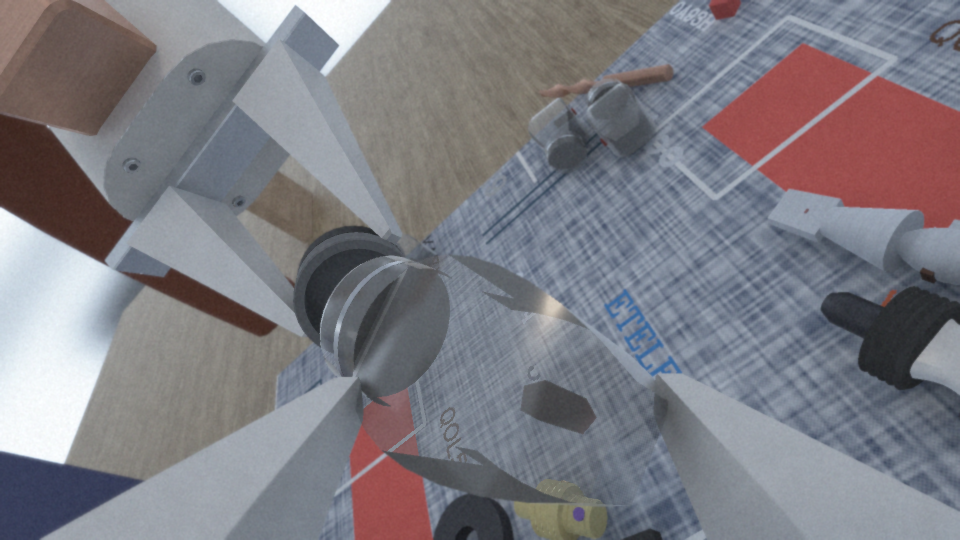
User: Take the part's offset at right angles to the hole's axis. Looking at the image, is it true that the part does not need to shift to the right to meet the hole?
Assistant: Yes
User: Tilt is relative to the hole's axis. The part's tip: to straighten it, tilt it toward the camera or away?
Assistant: Away, by 12°.
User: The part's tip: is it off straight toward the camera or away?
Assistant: Toward, by 12°.
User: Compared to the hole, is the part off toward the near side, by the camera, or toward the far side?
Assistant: Toward the near side, 5.7 mm.
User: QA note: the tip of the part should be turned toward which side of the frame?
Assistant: Right
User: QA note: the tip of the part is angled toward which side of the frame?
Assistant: Left
